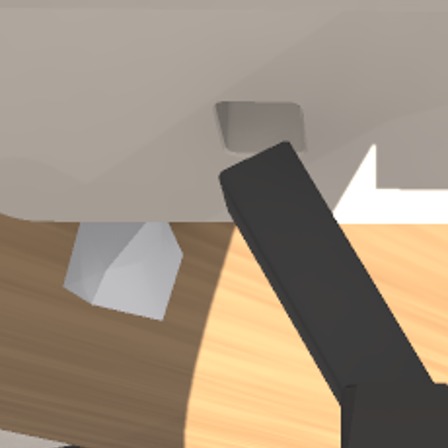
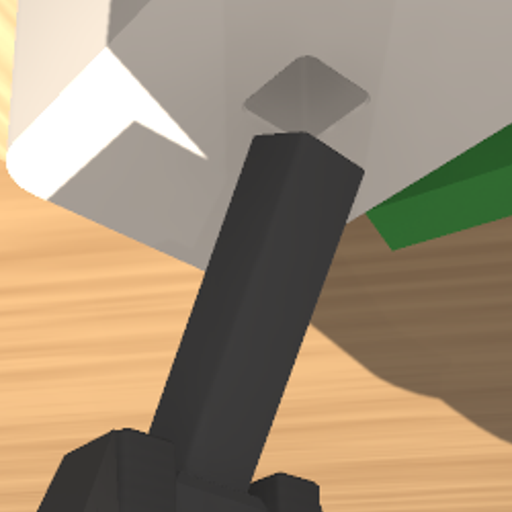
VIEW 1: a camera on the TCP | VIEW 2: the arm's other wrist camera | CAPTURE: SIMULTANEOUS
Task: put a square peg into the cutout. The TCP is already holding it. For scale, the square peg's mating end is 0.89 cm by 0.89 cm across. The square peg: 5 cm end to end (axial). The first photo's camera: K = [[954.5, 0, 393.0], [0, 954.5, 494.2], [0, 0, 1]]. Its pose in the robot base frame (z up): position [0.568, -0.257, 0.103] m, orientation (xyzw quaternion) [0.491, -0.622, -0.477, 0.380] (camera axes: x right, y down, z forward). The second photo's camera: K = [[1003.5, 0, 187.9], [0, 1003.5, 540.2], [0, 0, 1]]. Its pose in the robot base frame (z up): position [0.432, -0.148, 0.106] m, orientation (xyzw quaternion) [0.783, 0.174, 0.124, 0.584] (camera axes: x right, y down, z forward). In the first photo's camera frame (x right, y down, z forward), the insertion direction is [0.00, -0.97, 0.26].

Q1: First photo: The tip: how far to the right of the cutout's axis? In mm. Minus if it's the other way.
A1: -0.3

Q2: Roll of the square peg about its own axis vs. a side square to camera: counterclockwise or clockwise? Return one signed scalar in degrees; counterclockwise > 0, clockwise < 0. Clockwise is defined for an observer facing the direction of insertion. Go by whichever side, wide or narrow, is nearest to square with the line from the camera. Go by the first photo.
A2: -10

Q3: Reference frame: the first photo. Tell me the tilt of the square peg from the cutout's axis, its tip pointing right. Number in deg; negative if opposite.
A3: -29

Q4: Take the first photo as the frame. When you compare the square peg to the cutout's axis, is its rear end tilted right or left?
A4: right

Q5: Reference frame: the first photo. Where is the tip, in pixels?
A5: [257, 177]

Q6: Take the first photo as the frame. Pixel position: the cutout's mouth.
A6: [261, 130]

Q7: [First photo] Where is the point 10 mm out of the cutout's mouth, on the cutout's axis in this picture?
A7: [258, 207]

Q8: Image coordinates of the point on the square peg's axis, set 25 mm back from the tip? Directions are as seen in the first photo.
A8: [364, 358]

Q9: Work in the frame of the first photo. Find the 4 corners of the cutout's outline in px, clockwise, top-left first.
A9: [213, 103], [299, 103], [305, 155], [226, 154]

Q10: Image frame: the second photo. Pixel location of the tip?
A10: [309, 153]

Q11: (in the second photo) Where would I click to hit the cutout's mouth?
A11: [305, 103]

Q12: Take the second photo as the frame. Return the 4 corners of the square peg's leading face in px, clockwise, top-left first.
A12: [250, 134], [305, 130], [369, 171], [312, 173]

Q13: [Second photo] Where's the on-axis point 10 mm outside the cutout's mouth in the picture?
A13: [308, 187]

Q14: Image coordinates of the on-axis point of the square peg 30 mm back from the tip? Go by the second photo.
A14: [206, 437]

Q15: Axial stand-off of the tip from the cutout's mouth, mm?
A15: 6.1 mm

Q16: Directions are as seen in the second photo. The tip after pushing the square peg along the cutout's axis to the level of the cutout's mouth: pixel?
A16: [307, 101]

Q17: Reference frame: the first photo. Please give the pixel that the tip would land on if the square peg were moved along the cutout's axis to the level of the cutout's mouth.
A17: [259, 130]

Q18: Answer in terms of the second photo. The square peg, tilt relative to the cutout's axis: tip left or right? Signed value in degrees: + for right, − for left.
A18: 22

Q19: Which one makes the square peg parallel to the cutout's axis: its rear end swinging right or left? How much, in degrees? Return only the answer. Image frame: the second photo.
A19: right, 22 deg
